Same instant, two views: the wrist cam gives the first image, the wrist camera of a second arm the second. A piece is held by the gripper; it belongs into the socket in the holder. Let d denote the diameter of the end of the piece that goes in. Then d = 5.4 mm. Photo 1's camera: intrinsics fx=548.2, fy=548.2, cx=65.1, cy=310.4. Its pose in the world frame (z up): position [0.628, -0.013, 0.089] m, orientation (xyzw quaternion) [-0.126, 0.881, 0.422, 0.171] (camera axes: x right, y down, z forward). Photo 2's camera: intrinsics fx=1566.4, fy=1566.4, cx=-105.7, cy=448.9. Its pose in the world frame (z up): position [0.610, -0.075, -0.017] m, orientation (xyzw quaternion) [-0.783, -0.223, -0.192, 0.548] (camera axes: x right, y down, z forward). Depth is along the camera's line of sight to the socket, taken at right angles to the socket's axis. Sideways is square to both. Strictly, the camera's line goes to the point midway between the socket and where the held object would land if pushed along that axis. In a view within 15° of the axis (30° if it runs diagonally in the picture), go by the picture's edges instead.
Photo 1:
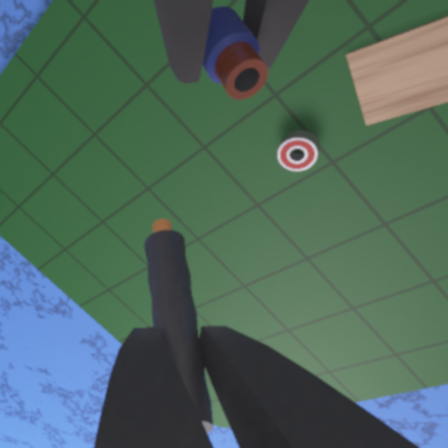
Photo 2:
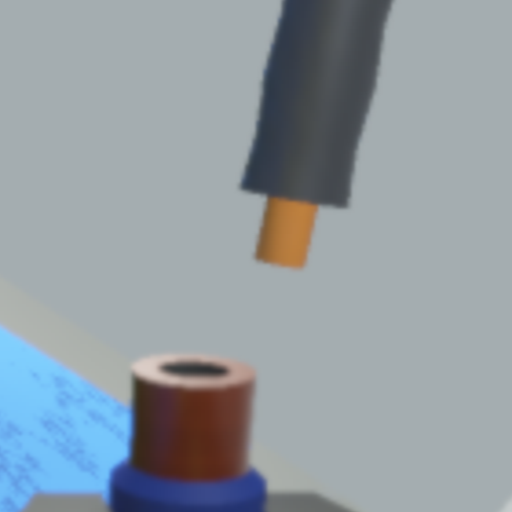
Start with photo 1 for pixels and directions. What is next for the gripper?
Swing the piece's rear end 10 deg right, pivoting on its tip. Shift the piece 34.3 mm right and 30.1 mm towards the camera. Then slide it straight in.
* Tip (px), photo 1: [161, 224]
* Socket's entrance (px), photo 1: [246, 80]
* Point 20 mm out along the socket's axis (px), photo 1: [280, 131]
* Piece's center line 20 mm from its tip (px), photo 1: [169, 280]
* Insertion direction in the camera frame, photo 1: [-0.16, -0.79, 0.60]
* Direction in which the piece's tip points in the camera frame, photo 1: [-0.01, -0.84, 0.55]
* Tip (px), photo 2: [278, 263]
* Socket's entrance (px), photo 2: [194, 369]
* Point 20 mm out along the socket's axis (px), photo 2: [209, 119]
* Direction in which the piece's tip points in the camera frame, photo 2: [-0.16, 0.96, 0.24]
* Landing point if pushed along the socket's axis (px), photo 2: [278, 269]
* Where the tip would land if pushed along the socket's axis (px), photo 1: [161, 223]

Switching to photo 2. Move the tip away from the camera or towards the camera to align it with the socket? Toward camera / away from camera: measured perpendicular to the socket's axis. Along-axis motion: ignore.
Towards

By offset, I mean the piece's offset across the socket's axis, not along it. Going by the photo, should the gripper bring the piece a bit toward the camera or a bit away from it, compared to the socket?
A bit toward the camera, 45.1 mm.
